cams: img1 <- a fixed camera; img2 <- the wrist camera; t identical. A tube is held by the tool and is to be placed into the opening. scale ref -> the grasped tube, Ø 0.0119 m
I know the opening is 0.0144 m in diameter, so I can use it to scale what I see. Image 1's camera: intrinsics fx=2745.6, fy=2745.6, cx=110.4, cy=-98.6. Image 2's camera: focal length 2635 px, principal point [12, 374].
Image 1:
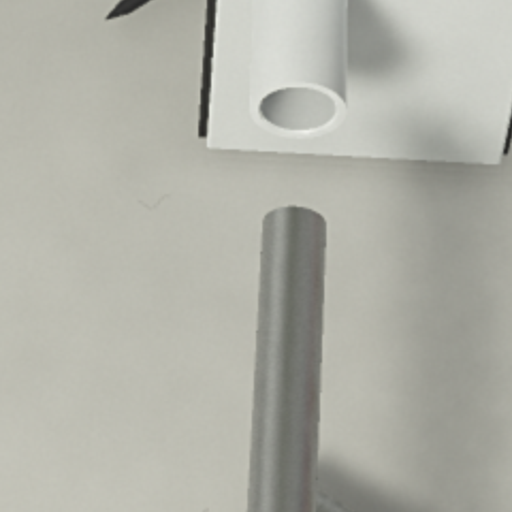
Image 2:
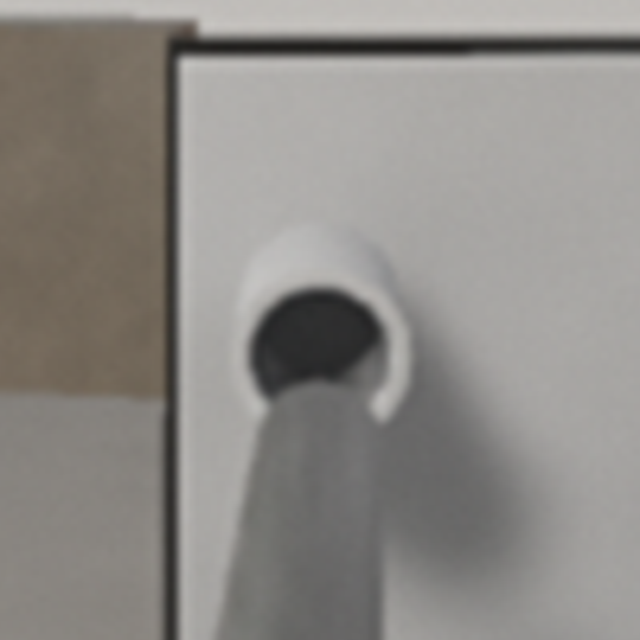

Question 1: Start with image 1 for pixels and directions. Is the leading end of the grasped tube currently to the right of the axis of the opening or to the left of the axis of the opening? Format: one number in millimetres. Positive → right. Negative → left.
-0.2

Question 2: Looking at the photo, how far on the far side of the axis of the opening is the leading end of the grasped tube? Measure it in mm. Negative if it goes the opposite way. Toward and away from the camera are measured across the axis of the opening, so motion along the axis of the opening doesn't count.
3.8

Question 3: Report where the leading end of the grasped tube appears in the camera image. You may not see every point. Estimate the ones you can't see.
[294, 223]

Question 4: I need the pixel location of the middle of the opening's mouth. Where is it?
[298, 110]

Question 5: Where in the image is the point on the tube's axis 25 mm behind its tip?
[289, 341]

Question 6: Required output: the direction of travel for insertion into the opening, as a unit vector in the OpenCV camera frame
[0.06, -0.77, 0.64]

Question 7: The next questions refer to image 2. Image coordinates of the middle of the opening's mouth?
[320, 357]

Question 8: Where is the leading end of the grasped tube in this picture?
[319, 443]

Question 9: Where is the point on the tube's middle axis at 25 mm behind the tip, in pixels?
[313, 509]

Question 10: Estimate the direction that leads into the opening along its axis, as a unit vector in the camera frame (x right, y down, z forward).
[0.11, -0.20, 0.97]

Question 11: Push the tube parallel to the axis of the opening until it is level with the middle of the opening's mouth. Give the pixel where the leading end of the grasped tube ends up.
[319, 393]

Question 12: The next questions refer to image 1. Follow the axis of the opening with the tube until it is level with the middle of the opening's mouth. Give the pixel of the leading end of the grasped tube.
[296, 121]

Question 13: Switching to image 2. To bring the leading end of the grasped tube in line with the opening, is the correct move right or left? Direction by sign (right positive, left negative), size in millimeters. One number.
0.0
